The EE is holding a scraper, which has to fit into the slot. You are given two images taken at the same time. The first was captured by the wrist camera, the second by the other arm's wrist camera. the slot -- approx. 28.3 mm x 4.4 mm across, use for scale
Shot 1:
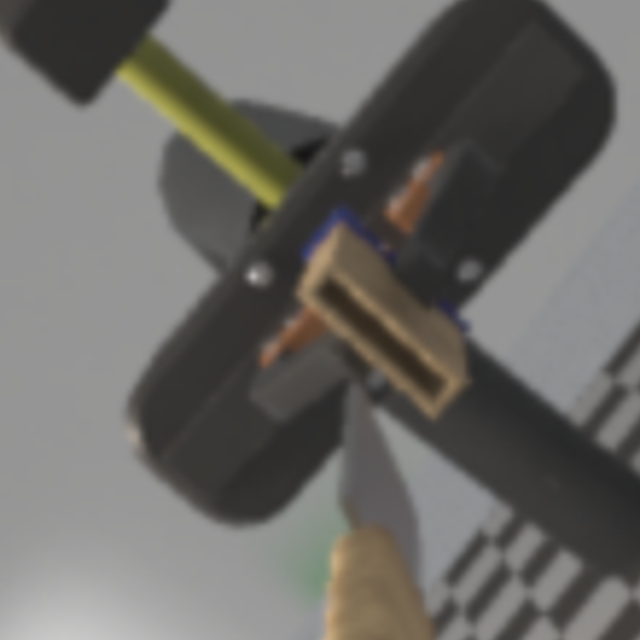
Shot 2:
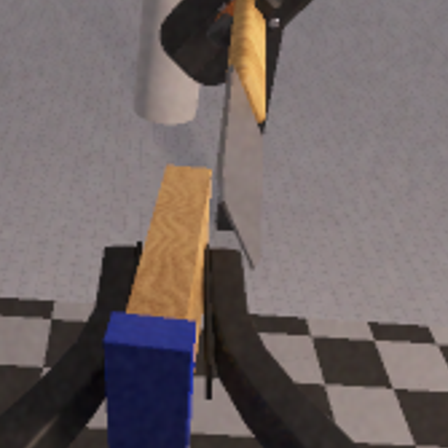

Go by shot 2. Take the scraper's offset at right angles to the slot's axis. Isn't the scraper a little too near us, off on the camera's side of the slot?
No
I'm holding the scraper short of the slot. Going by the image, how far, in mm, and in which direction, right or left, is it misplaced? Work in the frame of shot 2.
10.8 mm, right
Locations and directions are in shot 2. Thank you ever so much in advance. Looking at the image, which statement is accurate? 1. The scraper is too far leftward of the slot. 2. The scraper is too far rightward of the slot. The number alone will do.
2
